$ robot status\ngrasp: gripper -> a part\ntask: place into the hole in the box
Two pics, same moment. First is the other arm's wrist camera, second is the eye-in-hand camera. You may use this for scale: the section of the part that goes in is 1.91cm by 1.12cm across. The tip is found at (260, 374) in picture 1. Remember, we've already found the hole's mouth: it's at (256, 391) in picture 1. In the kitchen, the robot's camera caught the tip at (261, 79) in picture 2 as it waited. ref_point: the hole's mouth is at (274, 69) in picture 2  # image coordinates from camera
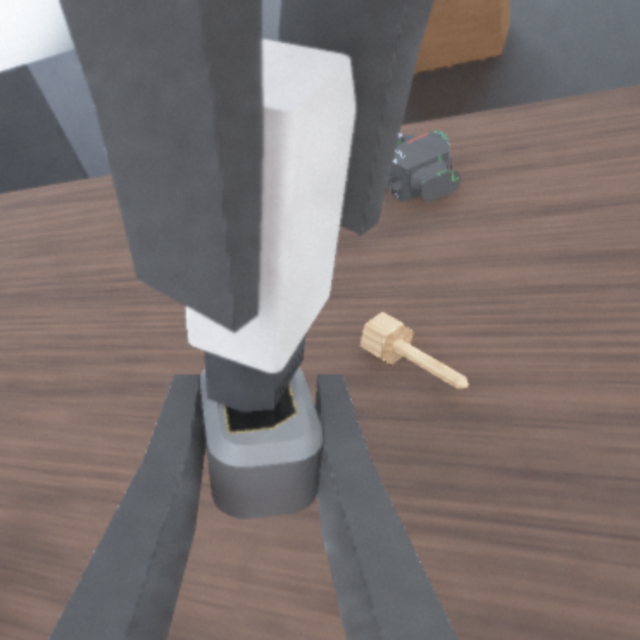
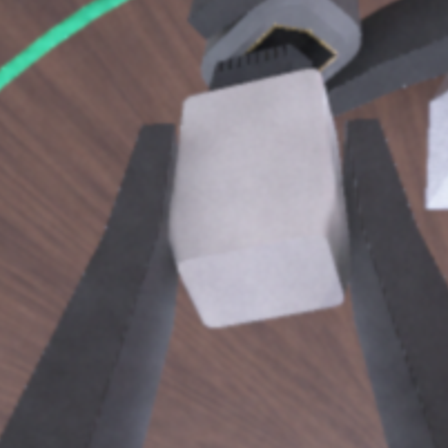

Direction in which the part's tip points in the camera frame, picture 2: [-0.01, -0.64, 0.76]
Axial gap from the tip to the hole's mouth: 2 mm
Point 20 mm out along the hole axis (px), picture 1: (255, 292)
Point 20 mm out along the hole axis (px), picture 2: (268, 143)
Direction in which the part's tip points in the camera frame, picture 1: [-0.04, 0.66, 0.75]
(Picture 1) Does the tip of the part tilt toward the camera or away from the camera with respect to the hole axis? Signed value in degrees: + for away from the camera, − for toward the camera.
6
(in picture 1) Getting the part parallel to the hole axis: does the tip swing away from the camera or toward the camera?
Toward
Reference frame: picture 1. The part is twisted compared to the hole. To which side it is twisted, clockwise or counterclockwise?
Clockwise
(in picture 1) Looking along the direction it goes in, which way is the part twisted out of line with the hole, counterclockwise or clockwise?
It's twisted 34° clockwise out of line.
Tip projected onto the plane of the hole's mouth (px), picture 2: (262, 73)
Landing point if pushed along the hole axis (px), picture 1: (260, 382)
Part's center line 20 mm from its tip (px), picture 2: (261, 146)
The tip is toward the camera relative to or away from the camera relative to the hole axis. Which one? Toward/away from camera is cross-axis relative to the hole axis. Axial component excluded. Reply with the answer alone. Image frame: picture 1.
Away
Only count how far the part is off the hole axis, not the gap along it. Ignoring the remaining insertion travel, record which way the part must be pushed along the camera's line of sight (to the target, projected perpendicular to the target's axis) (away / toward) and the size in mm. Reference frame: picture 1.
Toward, 2 mm
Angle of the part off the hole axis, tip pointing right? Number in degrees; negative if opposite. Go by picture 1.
-1
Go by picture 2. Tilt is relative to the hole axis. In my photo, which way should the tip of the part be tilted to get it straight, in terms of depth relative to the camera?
Toward the camera
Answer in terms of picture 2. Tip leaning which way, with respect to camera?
Away from the camera.
